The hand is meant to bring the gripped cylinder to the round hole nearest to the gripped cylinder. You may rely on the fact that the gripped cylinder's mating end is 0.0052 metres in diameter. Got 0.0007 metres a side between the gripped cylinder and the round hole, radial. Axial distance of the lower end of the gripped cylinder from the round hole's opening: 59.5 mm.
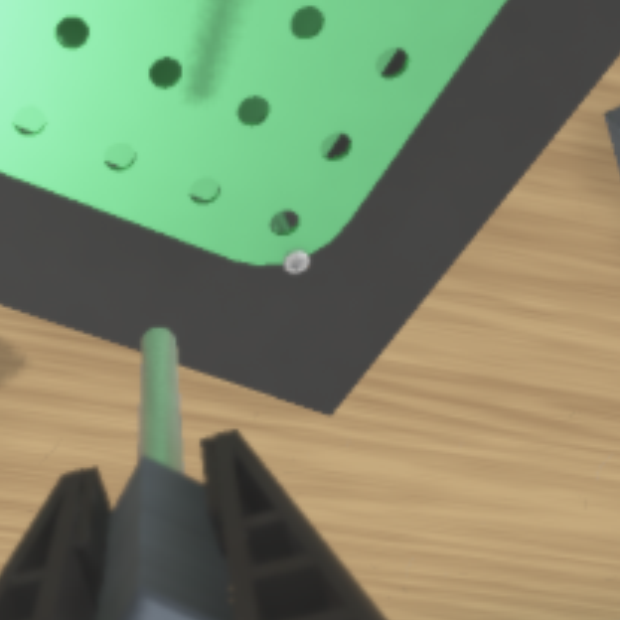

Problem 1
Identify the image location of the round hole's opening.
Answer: (119, 157)
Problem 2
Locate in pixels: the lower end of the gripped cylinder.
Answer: (158, 342)
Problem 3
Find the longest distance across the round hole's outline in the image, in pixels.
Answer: 32
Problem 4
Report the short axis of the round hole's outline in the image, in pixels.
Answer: 28
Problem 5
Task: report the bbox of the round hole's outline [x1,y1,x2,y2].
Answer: [103, 142, 135, 171]
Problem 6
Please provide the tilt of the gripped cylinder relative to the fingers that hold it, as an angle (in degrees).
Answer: 0
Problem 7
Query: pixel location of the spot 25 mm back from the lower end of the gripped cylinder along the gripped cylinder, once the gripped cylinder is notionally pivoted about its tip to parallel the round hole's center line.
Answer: (183, 466)
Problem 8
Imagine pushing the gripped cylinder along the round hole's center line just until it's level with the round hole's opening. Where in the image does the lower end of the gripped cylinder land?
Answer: (121, 157)
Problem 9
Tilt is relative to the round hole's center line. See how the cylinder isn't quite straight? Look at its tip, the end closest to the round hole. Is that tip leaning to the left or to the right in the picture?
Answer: Right
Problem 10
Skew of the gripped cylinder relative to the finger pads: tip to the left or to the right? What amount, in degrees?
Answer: 0°
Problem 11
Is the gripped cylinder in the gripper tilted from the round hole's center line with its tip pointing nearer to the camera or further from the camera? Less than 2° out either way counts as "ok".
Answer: further
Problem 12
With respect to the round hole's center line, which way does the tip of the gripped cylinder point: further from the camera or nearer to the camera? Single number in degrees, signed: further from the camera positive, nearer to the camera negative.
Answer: +20
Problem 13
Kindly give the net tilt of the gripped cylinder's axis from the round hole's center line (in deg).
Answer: 20
